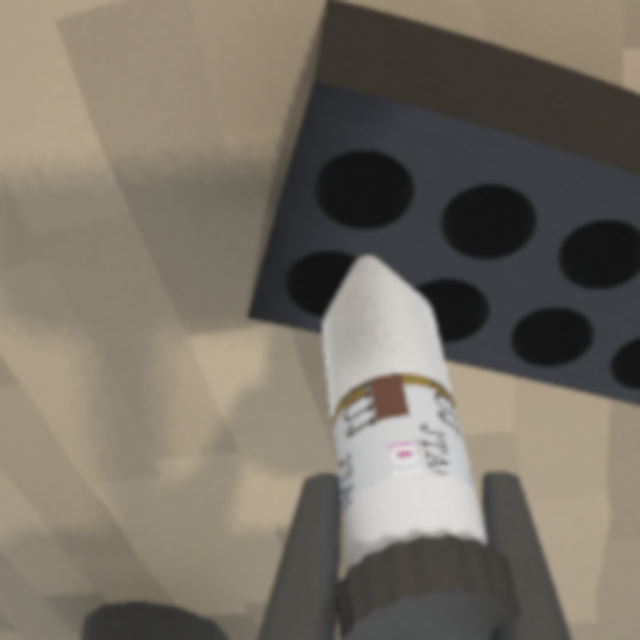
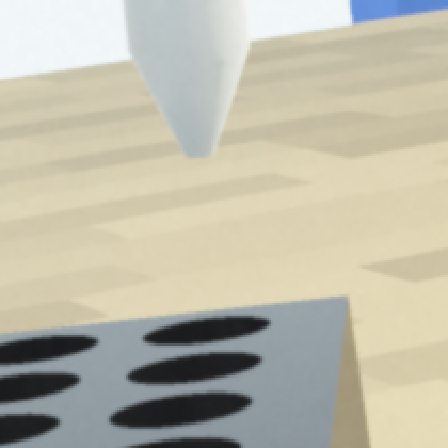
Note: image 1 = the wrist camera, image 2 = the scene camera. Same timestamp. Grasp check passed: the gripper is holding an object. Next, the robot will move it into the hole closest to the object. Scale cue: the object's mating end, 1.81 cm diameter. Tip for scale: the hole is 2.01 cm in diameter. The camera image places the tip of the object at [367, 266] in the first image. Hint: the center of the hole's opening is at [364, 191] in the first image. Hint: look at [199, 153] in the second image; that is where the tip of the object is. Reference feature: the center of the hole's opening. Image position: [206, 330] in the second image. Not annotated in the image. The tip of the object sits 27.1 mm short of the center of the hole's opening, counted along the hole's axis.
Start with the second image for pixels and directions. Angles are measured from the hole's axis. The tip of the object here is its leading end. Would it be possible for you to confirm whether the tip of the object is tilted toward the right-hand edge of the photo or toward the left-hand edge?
It is tilted toward the left-hand edge.

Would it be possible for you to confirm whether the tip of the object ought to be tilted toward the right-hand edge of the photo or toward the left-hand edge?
It ought to be tilted toward the right-hand edge.

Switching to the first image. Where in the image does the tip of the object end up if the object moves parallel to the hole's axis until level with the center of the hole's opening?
[370, 178]

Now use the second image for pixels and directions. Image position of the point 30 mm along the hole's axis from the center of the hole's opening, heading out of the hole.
[174, 137]

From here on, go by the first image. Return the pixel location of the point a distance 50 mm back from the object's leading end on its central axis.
[407, 491]

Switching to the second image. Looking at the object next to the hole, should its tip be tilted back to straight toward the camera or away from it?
Its tip should be tilted back toward the camera.

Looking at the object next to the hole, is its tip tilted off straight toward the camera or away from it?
Its tip is tilted off away from the camera.

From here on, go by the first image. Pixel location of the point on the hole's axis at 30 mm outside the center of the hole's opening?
[359, 290]

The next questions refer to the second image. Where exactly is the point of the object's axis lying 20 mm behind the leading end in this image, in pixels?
[186, 22]

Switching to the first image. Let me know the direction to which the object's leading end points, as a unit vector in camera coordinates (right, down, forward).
[-0.14, -0.77, 0.62]

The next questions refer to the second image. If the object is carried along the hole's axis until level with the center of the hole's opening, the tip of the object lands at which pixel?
[228, 328]

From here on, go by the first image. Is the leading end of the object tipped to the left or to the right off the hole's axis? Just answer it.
left

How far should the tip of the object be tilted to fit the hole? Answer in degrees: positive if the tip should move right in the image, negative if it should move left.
+7°
